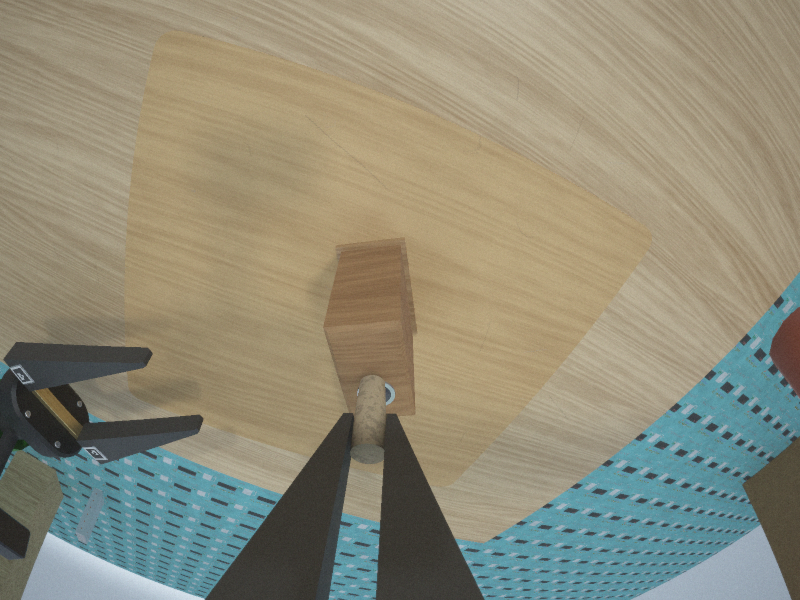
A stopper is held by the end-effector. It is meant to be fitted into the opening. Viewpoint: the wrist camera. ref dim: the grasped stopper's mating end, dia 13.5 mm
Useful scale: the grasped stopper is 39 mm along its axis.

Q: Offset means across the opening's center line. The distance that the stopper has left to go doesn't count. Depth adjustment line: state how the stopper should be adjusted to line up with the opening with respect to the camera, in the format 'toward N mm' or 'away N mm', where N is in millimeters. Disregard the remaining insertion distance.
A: away 10 mm
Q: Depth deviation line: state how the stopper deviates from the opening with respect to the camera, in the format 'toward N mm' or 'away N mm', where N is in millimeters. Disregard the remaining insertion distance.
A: toward 10 mm
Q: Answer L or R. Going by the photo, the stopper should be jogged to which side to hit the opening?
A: R
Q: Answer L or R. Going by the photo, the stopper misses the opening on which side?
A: L
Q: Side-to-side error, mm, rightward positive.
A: -2 mm
